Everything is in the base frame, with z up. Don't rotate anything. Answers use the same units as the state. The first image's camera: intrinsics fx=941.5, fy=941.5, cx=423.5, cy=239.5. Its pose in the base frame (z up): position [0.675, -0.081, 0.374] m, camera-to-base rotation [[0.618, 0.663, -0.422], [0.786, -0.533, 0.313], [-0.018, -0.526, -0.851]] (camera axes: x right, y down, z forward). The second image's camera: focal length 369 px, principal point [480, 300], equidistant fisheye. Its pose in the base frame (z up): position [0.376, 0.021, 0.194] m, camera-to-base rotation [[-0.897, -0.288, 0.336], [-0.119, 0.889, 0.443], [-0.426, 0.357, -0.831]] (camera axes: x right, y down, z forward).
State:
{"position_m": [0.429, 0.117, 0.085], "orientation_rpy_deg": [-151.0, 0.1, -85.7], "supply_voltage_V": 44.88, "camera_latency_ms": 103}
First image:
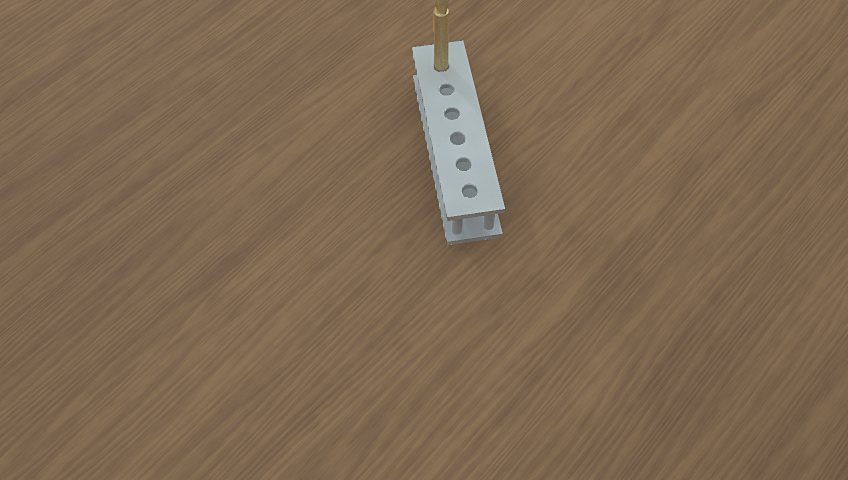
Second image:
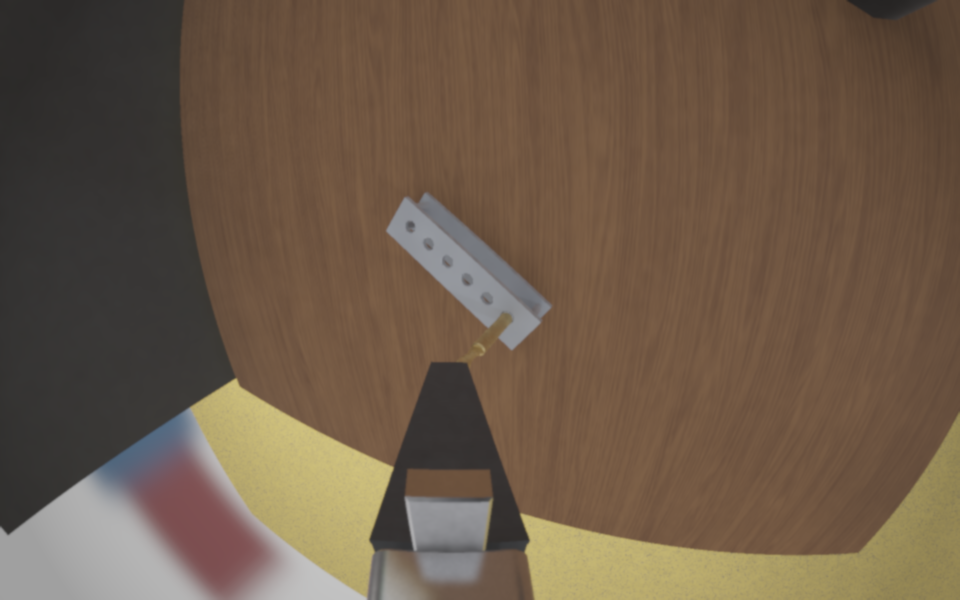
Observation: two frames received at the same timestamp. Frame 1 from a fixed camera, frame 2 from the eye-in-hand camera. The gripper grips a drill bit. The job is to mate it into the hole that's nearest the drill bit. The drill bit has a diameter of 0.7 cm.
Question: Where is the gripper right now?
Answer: [0.429, 0.117, 0.085]
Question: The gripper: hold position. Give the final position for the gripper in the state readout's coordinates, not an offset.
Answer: [0.429, 0.117, 0.085]
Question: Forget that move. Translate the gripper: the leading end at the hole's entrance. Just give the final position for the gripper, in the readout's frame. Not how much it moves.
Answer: [0.429, 0.117, 0.085]
